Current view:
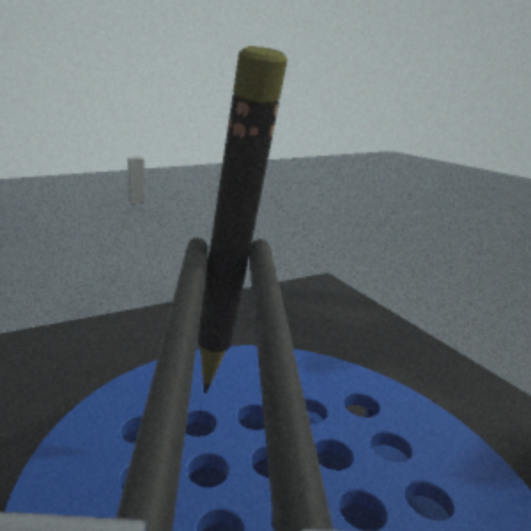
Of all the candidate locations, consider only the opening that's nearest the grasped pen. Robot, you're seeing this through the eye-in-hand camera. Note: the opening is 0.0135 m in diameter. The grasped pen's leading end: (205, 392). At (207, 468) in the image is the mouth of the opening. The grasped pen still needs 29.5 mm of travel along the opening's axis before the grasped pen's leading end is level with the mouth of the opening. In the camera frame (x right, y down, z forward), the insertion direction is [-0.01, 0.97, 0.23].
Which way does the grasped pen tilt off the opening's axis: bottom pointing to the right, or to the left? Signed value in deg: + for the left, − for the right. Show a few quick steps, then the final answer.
Bottom at (205, 392)
50 mm back along its center line: (228, 260)
If it were straight, that would be at (206, 238)
The difference has a component of 20.8 px to the right
At about 3.67 px/mm, that's 20.8 / 3.67 = 5.7 mm
Its upper end leans asin(5.7 / 50) = 7° that way, so its bottom points to the left
So: 7
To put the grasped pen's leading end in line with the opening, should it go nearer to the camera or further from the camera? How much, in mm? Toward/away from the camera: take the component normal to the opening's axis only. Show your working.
Bottom at (205, 392), opening at (207, 468)
Gap along the axis ≈ 29.5 mm
Pushed straight in, it lands at (204, 471)
Its miss has a component of 2.6 px nearer to the camera
Scale that way ≈ 2.51 px/mm
Offset = 2.6 / 2.51 = 1.0 mm
So: Further, 1.0 mm
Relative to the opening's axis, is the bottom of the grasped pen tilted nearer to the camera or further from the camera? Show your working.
If it were straight, the grasped pen would be seen about 53° from end-on
It's seen about 40° from end-on
Its upper end leans 53 - 40 = 13° nearer to the camera, so its bottom points further from the camera
So: Further
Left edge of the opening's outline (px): (187, 468)
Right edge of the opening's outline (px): (228, 469)
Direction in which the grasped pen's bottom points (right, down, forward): [-0.12, 0.88, 0.45]
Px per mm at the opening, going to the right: 3.1
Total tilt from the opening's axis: 15°
